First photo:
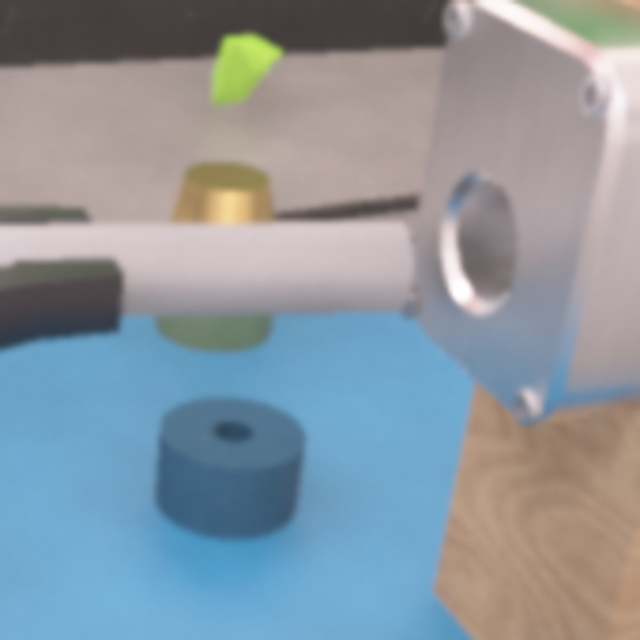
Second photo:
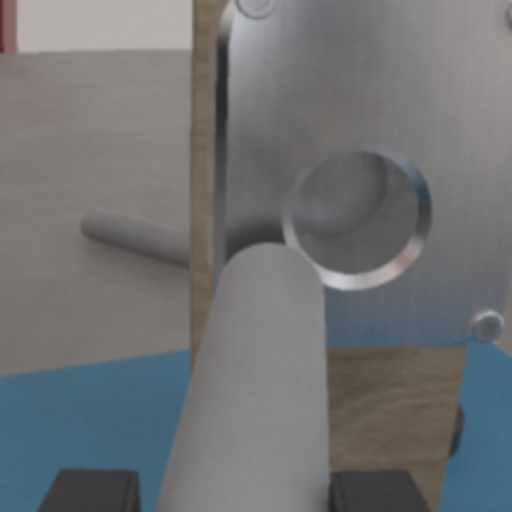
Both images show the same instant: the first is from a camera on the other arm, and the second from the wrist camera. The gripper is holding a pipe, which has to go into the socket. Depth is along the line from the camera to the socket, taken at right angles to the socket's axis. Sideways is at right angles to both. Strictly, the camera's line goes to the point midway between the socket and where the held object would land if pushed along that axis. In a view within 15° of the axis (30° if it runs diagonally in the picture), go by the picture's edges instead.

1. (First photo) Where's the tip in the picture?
[398, 267]

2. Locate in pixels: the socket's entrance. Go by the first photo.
[478, 243]

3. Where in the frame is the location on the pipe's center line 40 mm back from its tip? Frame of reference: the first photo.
[188, 270]

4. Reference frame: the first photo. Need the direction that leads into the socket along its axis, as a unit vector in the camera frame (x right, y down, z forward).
[0.95, -0.13, 0.30]

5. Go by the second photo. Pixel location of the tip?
[270, 293]

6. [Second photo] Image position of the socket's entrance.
[359, 218]

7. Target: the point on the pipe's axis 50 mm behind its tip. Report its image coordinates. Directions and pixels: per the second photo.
[247, 485]

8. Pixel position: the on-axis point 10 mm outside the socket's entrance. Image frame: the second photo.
[374, 238]

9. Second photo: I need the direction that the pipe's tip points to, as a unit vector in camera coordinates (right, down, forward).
[0.06, -0.41, 0.91]

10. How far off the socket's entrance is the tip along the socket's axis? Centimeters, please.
0.64 cm

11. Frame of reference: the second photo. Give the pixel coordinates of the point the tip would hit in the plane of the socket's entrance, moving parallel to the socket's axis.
[265, 278]

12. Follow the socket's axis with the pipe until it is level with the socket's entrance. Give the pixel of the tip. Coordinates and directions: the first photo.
[428, 264]

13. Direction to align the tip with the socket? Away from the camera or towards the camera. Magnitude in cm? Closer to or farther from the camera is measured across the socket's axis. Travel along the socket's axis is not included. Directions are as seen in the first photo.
Towards, 1.80 cm

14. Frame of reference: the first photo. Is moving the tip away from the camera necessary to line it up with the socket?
No

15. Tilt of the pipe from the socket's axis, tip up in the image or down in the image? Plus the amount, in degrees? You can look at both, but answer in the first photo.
Down, 4°

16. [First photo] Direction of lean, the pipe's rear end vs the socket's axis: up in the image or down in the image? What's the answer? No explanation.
Up

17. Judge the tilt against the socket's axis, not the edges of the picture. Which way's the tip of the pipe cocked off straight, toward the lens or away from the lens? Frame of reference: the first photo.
Toward

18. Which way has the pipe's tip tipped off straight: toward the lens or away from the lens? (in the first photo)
Toward the lens, by 9°.

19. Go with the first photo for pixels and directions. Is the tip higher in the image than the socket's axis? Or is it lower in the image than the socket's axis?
Lower
